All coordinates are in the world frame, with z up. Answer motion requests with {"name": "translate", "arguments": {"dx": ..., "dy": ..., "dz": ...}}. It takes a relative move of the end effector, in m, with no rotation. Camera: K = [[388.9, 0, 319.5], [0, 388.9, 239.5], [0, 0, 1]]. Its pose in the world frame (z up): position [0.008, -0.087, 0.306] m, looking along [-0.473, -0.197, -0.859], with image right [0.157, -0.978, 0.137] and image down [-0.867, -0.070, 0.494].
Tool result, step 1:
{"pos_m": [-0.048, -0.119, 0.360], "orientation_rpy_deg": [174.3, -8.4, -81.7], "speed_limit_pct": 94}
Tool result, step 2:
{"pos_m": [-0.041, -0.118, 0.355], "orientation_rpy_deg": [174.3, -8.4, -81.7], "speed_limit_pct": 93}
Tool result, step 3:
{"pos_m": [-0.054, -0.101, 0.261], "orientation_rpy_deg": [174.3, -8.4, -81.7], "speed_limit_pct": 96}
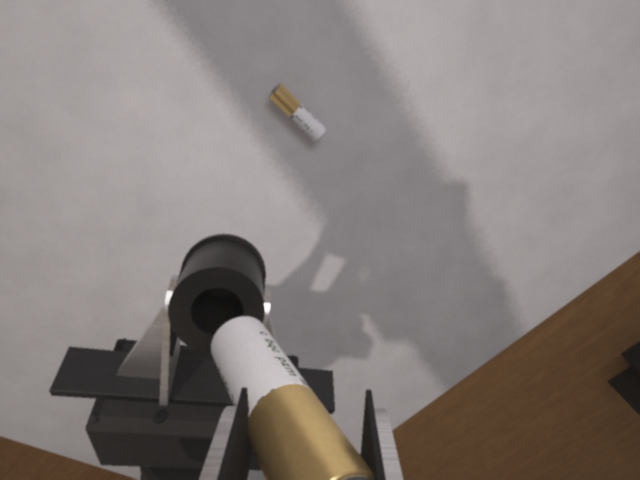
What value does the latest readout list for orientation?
[174.3, -8.4, -81.7]
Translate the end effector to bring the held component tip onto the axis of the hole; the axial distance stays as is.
{"name": "translate", "arguments": {"dx": 0.000, "dy": 0.007, "dz": 0.000}}
